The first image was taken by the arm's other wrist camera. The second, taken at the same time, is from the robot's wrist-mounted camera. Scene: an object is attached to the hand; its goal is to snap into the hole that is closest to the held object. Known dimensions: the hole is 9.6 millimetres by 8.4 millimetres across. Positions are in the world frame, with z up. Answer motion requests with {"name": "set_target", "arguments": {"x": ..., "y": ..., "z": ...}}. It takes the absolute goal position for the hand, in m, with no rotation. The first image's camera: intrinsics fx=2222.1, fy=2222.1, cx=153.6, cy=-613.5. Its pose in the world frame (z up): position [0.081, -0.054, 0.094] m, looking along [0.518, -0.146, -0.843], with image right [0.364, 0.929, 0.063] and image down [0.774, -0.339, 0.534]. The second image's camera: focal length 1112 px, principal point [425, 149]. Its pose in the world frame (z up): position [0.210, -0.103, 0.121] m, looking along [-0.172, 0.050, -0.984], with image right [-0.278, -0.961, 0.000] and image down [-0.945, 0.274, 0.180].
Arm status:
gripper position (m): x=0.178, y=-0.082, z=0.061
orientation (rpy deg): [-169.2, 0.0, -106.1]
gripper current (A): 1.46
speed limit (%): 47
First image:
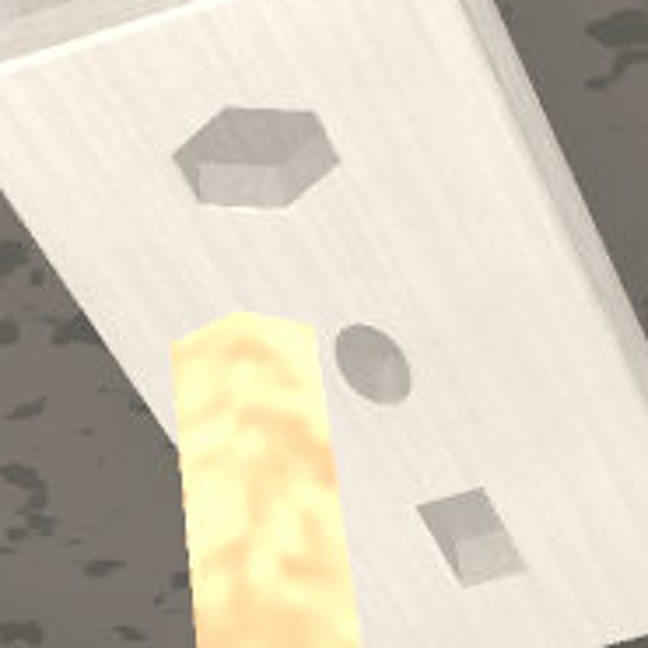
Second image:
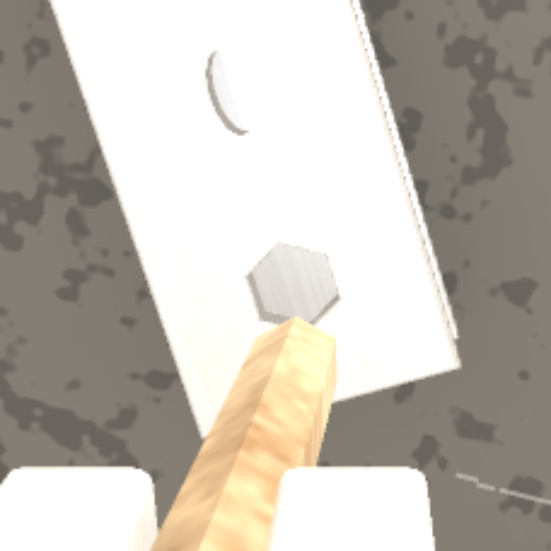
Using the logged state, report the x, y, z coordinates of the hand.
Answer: x=0.178, y=-0.082, z=0.061

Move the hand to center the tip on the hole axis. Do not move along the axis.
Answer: {"name": "set_target", "arguments": {"x": 0.181, "y": -0.081, "z": 0.061}}
